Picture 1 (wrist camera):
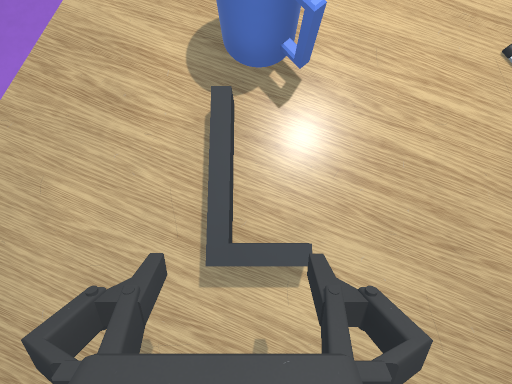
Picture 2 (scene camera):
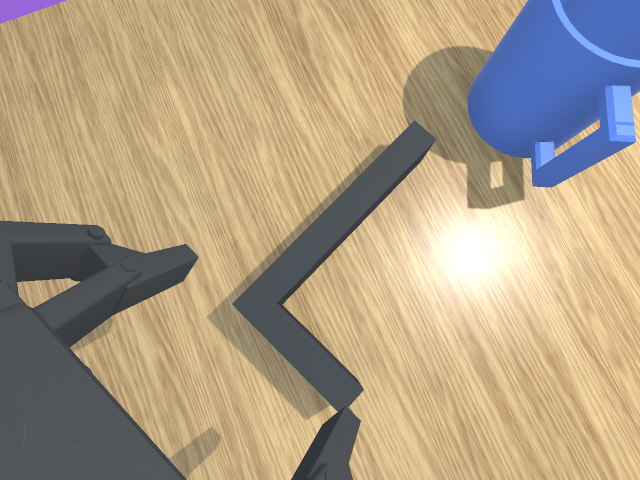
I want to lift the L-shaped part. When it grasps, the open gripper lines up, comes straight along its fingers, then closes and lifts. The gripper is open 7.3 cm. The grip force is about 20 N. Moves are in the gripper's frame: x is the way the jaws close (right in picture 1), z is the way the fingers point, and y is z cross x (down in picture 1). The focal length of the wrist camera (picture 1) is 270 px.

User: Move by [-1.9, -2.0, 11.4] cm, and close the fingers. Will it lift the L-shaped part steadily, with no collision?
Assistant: Yes.

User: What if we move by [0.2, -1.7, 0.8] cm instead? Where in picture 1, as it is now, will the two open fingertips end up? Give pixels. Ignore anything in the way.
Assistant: [169, 227] and [312, 227]

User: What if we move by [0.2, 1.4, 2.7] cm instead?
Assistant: [185, 253] and [302, 253]
